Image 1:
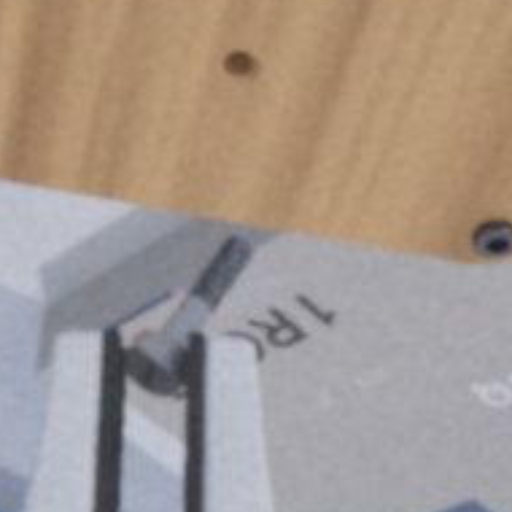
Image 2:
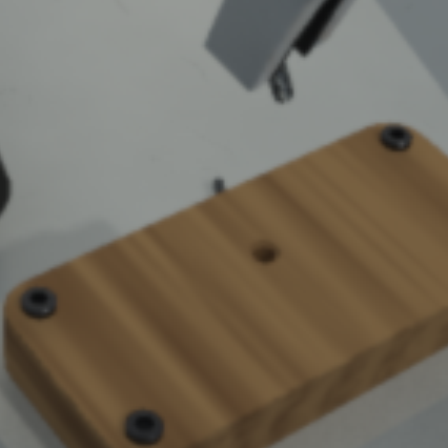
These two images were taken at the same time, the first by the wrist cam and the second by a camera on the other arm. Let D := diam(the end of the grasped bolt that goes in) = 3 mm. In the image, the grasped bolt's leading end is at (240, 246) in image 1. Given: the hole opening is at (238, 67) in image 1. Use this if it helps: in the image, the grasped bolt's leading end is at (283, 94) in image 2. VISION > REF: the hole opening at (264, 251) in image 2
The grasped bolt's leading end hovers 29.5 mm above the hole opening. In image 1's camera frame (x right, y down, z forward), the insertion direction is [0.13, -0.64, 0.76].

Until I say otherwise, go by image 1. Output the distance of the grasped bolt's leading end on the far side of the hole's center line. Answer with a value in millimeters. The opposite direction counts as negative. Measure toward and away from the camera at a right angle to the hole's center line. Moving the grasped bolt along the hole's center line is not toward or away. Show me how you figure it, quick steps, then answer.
Image 1: tip at (240, 246), hole at (238, 67)
Image 2: tip at (283, 94), hole at (264, 251)
Let g be the gap along the axis, d the offset away from image 1's camera, and s the offset to the right in image 1
s ≈ 0.0 mm
In image 1 it looks 16.3 mm out along the axis: 0.6 g + 0.8 d = 16.3
In image 2 it looks 21.5 mm out along the axis: 0.71 g - 0.35 d + 0.61 s = 21.5
Solving: g = 29.4 mm, d = -1.7 mm
=> -1.7

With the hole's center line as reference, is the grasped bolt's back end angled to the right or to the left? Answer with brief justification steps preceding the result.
Tip at (240, 246)
10 mm back along its center line: (187, 320)
If it were straight, that would be at (241, 329)
The difference has a component of 54.0 px to the left
At about 11.77 px/mm, that's 54.0 / 11.77 = 4.6 mm
Its back end leans asin(4.6 / 10) = 27° that way, so its tip points to the right
=> left
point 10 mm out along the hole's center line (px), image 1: (239, 125)
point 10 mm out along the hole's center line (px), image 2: (274, 204)
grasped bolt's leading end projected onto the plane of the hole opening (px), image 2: (255, 245)
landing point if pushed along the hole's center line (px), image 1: (238, 54)

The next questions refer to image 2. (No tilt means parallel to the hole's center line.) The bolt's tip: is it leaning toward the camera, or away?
away
